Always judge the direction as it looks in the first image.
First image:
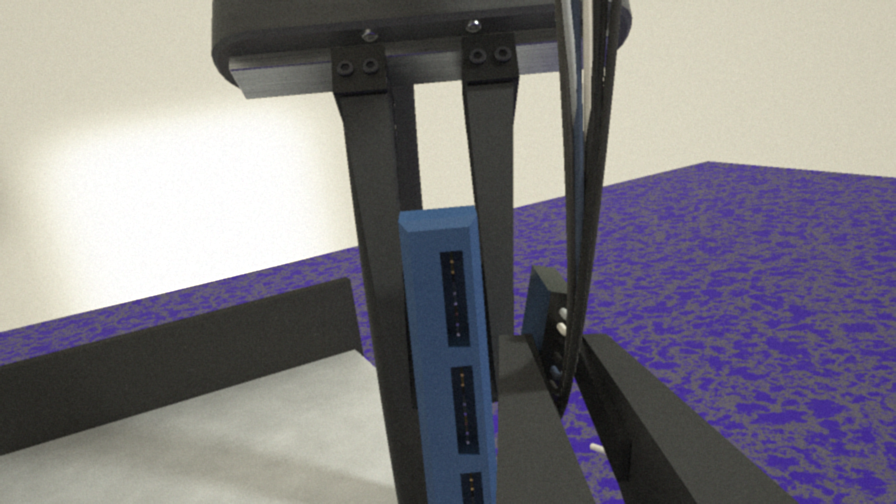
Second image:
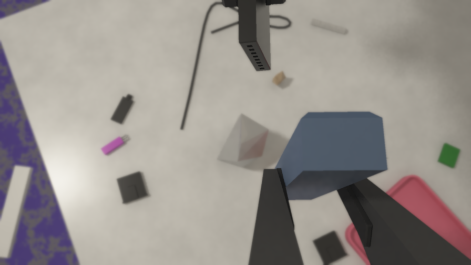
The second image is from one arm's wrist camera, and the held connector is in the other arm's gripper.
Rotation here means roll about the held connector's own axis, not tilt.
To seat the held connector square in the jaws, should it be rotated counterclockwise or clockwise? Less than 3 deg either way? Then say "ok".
Counterclockwise
